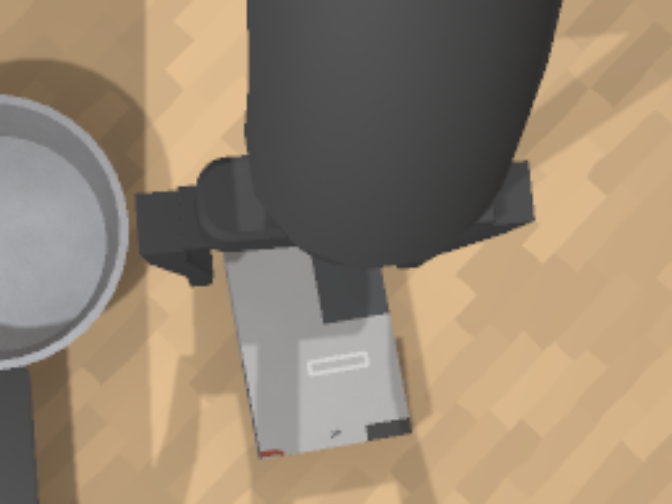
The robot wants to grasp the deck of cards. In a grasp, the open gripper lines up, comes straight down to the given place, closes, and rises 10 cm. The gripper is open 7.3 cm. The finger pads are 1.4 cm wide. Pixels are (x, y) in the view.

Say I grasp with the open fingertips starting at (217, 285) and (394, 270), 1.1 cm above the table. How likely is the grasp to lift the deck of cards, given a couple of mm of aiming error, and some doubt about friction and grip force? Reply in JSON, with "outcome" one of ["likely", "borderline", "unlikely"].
{"outcome": "likely"}
